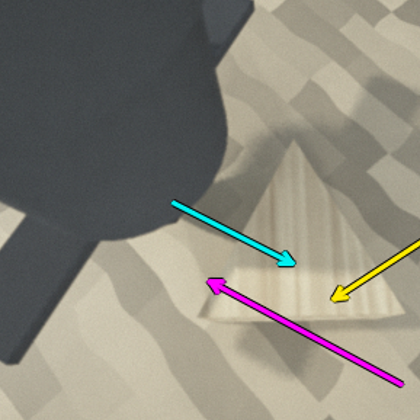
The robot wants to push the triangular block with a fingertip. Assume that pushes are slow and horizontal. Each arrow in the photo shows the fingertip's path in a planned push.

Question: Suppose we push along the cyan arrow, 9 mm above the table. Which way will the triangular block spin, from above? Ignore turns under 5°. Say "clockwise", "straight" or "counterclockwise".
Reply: straight

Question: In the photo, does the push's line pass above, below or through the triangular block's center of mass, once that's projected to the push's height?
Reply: Through it

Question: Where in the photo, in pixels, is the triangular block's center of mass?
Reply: (296, 260)

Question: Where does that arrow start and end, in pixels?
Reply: From (173, 203) to (292, 263)
